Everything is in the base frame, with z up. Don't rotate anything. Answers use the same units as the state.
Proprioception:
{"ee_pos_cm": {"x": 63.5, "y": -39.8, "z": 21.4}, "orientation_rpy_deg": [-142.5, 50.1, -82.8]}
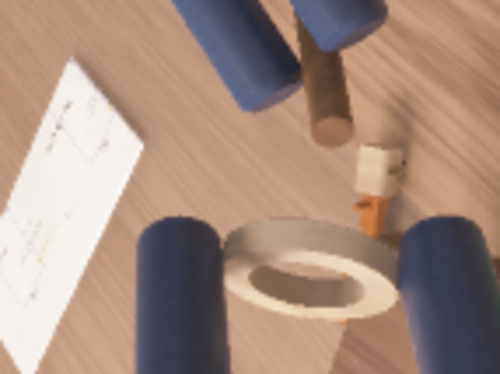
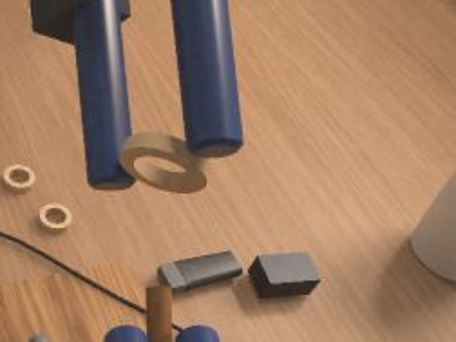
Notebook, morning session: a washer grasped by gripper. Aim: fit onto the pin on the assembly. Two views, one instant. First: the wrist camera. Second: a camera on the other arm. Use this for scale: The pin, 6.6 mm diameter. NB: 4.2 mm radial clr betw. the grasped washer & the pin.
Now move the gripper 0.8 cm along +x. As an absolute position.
{"x": 64.3, "y": -39.8, "z": 21.4}
